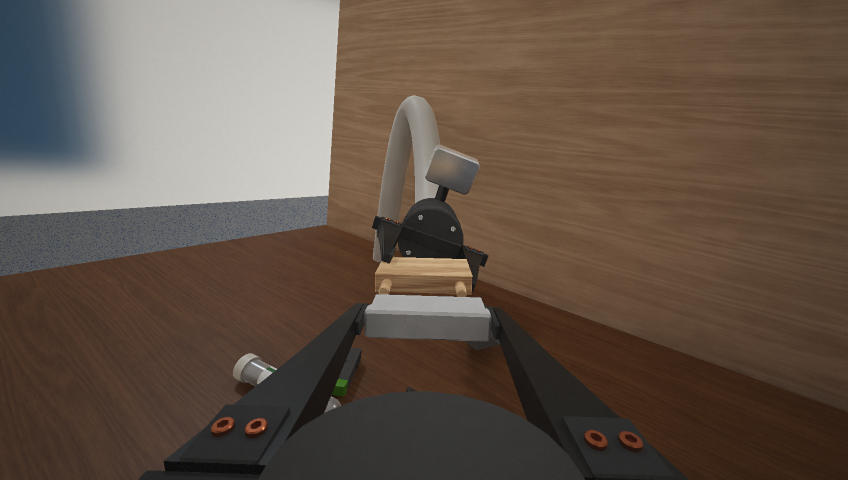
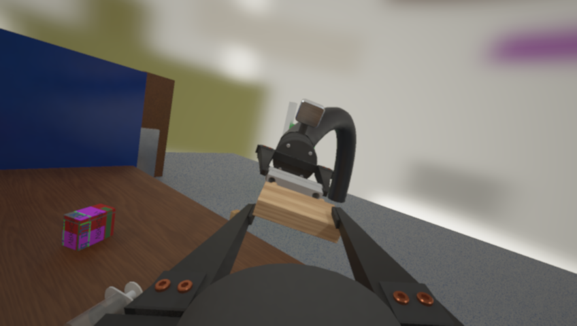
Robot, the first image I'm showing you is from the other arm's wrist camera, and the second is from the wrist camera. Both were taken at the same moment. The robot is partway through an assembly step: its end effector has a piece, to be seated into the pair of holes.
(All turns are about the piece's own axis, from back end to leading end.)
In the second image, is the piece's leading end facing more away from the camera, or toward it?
away

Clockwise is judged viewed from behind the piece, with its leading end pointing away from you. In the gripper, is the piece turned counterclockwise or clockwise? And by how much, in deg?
clockwise, 18 degrees

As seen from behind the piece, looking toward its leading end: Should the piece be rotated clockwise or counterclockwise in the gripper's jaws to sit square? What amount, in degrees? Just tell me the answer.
counterclockwise, 18 degrees

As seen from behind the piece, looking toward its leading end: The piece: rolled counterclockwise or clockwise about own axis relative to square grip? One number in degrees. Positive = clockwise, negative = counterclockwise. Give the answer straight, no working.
18

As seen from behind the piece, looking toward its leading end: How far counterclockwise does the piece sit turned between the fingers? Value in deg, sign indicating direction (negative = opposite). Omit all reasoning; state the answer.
-18
